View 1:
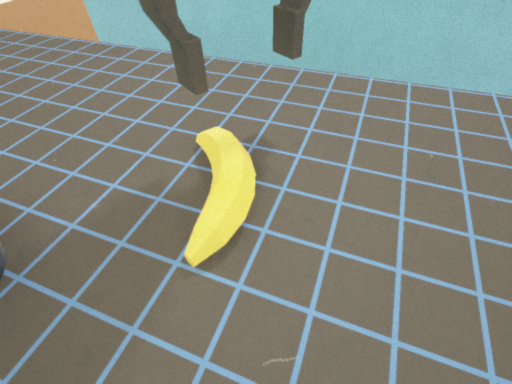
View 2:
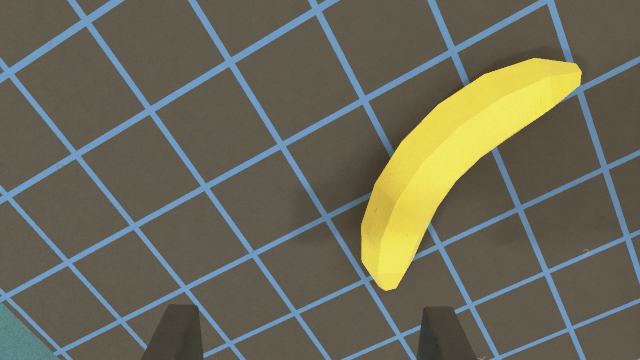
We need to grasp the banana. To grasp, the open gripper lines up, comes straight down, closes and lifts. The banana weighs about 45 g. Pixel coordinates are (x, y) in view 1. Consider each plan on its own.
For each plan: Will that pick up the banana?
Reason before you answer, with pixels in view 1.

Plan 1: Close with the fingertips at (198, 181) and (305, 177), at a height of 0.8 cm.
Way in: clear.
The fingers overlap it by 1.6 cm from their tips.
Width at the pads: 2.9 cm
Once gripped, the pads press on it head-on.
Weight: about 45 g
Center of mass: (225, 177), 0.6 cm horizontally from the middle of where it's gripped
The pads can hold that.
Answer: Yes

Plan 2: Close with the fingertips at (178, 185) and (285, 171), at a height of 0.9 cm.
Way in: clear.
The fingers overlap it by 1.5 cm from their tips.
Width at the pads: 2.9 cm
Once gripped, the pads press on it about 5° from head-on.
Weight: about 45 g
Center of mass: (225, 177), 0.6 cm horizontally from the middle of where it's gripped
The pads can hold that.
Answer: Yes

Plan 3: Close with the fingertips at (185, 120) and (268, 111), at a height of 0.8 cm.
Way in: clear.
Between the pads: nothing. They close 1.1 cm to the side of it.
Answer: No

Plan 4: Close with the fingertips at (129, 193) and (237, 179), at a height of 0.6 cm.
Way in: a finger hits the banana at (236, 161).
Answer: No

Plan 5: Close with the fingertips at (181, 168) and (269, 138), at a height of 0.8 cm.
Way in: clear.
The fingers overlap it by 1.6 cm from their tips.
Width at the pads: 2.8 cm
Once gripped, the pads press on it about 5° from head-on.
Weight: about 45 g
Center of mass: (225, 177), 3.0 cm horizontally from the middle of where it's gripped
The pads can hold that.
Answer: Yes
